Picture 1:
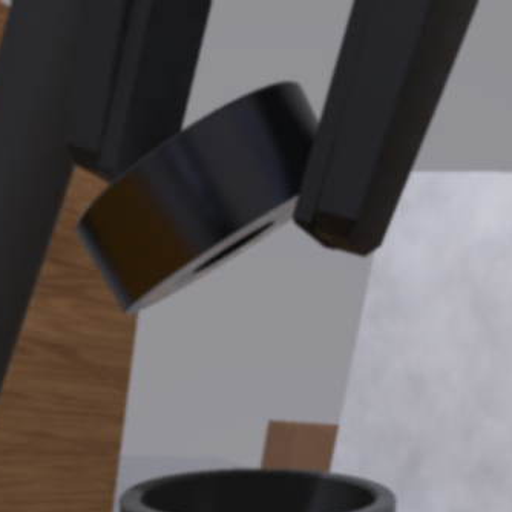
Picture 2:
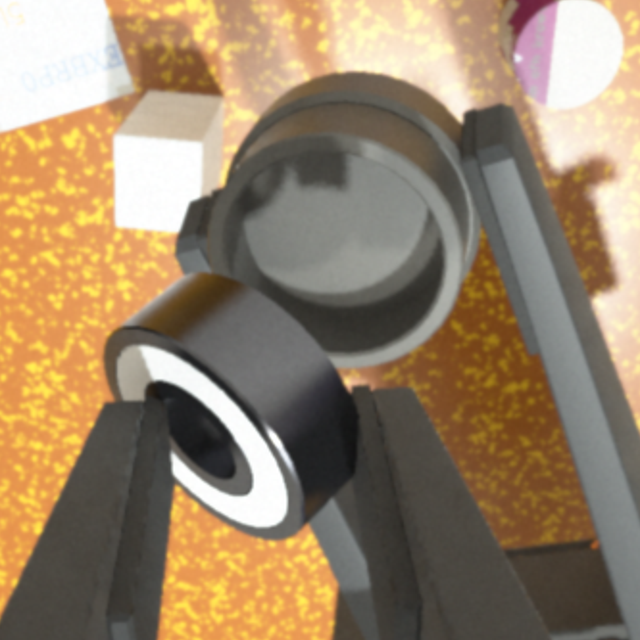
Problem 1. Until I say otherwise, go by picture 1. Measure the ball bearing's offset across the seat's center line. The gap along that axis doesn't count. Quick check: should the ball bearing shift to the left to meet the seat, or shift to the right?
It should shift to the right.

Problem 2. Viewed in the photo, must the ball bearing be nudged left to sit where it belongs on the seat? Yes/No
No

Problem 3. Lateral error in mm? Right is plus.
-3.0 mm

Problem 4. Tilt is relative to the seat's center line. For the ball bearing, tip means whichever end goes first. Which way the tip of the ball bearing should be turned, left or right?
It should be turned to the left.

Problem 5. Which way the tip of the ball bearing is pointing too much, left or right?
It points too much to the right.
